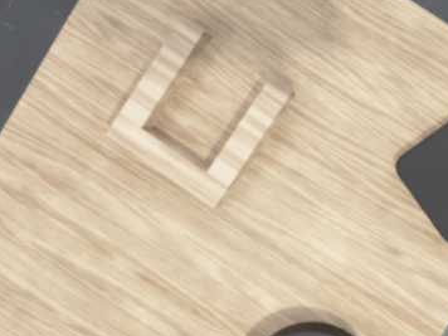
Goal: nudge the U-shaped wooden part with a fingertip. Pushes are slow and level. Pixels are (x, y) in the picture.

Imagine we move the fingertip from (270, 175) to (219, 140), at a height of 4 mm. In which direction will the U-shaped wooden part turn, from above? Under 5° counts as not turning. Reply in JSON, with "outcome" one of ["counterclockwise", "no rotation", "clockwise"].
{"outcome": "no rotation"}
